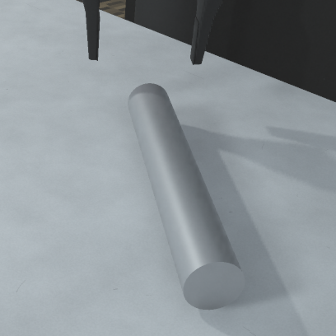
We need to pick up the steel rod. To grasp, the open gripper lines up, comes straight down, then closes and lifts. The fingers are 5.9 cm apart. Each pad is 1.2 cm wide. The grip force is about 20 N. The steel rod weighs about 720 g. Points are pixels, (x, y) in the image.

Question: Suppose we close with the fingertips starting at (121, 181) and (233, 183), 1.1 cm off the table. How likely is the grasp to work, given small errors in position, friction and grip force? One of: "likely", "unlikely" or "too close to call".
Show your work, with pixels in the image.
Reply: Way in: clear.
The fingers overlap it by 1.5 cm from their tips.
Width at the pads: 2.7 cm
Once gripped, the pads press on it head-on.
Weight: about 720 g
Center of mass: (174, 175), 0.4 cm horizontally from the middle of where it's gripped
The pads can hold that.
Answer: likely
